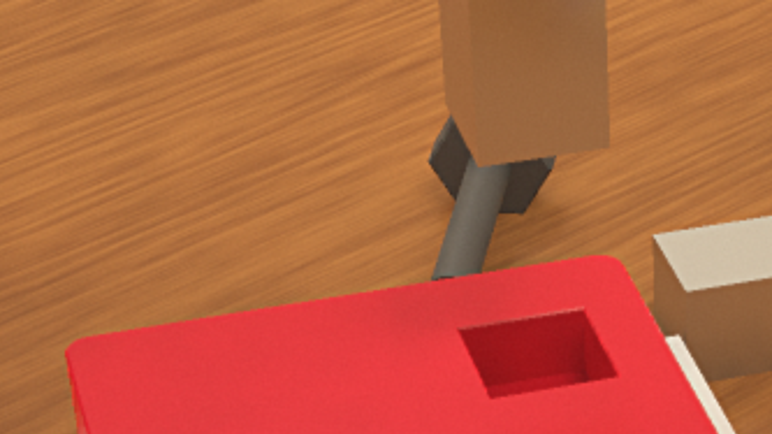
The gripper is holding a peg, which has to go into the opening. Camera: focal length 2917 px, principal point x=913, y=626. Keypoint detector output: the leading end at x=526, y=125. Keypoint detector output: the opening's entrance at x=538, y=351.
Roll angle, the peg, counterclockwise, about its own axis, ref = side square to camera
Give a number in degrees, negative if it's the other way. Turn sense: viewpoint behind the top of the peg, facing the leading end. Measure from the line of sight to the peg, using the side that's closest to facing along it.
14
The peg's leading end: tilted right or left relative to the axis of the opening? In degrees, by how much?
0°
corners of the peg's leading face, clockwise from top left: x=445, y=103, x=573, y=85, x=610, y=147, x=478, y=167
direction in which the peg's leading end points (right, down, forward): [-0.04, 0.78, 0.62]
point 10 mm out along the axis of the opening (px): x=535, y=292
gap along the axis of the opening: 36.8 mm
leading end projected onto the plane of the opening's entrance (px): x=537, y=352
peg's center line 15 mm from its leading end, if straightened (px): x=522, y=25
